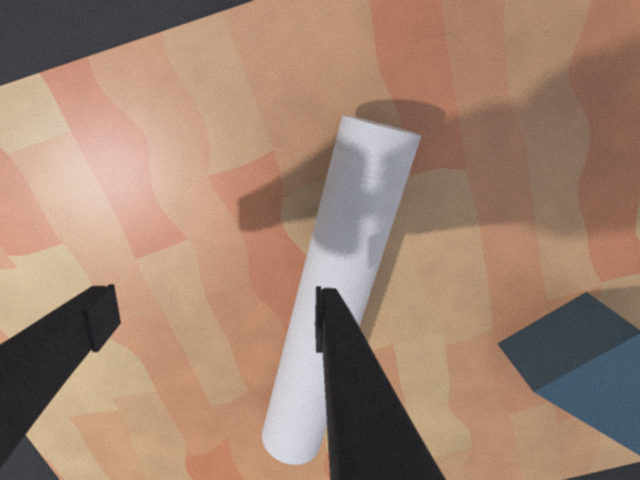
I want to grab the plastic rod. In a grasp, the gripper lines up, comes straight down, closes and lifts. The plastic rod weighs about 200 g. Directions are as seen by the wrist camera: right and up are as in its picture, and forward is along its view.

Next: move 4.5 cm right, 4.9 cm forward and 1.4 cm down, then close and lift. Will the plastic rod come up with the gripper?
No
